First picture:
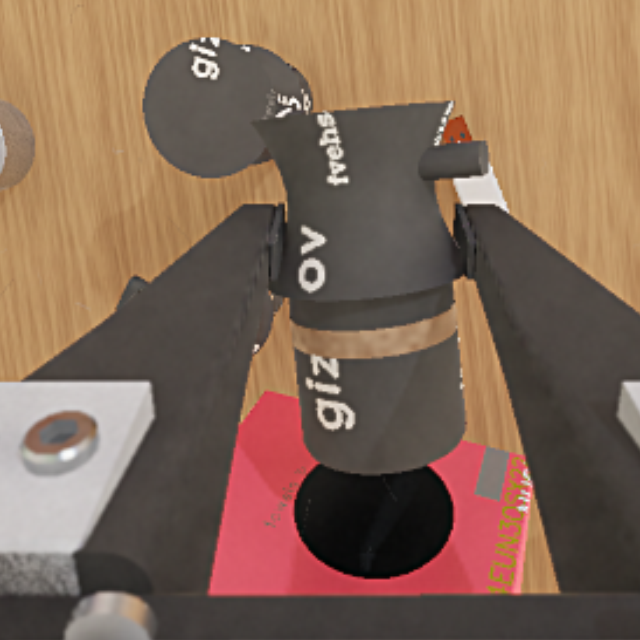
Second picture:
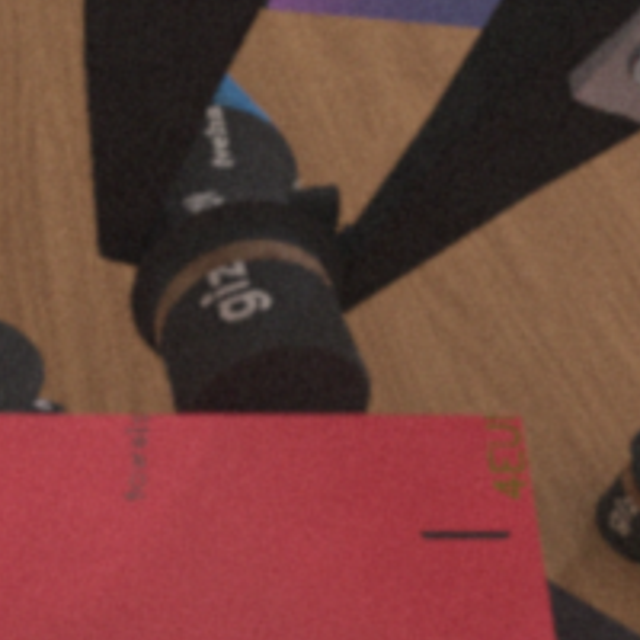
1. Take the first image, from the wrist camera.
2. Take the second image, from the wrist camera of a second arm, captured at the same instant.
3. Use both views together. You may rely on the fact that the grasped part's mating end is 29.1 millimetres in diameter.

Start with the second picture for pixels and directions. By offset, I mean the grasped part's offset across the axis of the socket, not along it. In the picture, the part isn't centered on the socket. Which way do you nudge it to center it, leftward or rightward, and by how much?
Leftward, 1.3 mm
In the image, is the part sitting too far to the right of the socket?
Yes
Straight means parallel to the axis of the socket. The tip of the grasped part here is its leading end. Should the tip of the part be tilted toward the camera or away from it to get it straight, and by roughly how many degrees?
Away from the camera, 14°
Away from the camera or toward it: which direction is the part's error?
Away from the camera.
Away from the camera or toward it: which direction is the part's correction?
Toward the camera.
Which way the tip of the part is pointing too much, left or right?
It points too much to the right.
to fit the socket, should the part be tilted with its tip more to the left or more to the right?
left
